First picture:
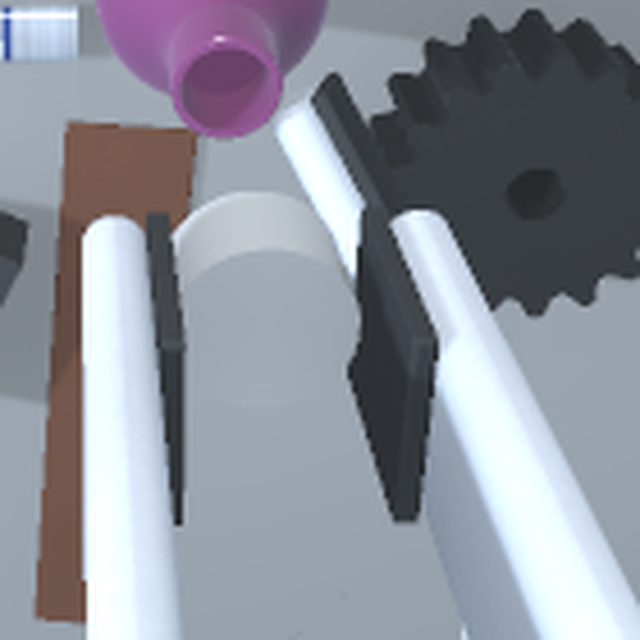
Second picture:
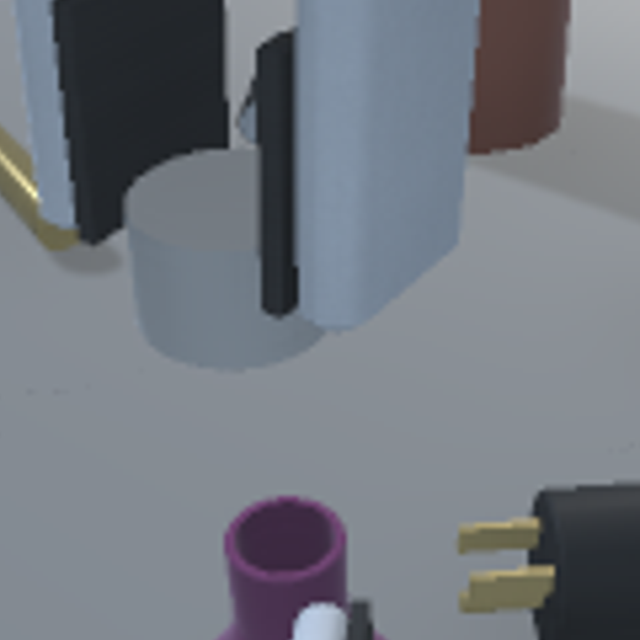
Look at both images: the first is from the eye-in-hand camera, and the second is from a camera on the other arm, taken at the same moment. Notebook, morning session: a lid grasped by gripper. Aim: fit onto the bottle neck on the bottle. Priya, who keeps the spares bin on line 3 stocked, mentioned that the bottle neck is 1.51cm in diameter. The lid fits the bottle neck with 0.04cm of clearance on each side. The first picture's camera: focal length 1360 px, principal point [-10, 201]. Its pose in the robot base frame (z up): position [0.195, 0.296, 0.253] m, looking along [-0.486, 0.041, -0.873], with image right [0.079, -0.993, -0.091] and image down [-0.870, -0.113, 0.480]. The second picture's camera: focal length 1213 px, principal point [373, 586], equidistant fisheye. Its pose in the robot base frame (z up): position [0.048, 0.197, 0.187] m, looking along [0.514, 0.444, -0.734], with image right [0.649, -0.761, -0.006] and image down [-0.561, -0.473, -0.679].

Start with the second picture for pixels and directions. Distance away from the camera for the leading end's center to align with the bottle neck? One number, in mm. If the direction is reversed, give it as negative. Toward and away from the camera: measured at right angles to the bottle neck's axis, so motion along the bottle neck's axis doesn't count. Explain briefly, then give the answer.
The second picture: leading end at [236, 311], bottle neck at [284, 536]
The first picture: leading end at [250, 267], bottle neck at [226, 90]
Let g be the gap along the axis, d the offset away from the second picture's camera, and s the offset to the right in the second picture
s ≈ -3.1 mm
In the second picture it looks 22.7 mm out along the axis: 0.71 g + 0.7 d + 0.01 s = 22.7
In the first picture it looks 20.3 mm out along the axis: 0.41 g - 0.78 d - 0.47 s = 20.3
Solving: g = 36.8 mm, d = -4.8 mm
=> 4.8
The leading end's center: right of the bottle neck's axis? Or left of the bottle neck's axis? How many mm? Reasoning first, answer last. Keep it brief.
Leading end at [236, 311], bottle neck at [284, 536]
Gap along the axis ≈ 36.7 mm
Pushed straight on, it lands at [261, 567]
Its miss has a component of 25.9 px left
Scale that way ≈ 8.26 px/mm
Offset = 25.9 / 8.26 = 3.1 mm
=> left, 3.1 mm
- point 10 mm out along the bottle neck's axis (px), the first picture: [231, 121]
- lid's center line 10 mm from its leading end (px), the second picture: [232, 225]
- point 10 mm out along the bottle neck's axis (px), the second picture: [279, 476]
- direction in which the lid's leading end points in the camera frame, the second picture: [-0.03, 0.67, 0.74]
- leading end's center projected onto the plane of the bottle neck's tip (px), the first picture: [230, 127]
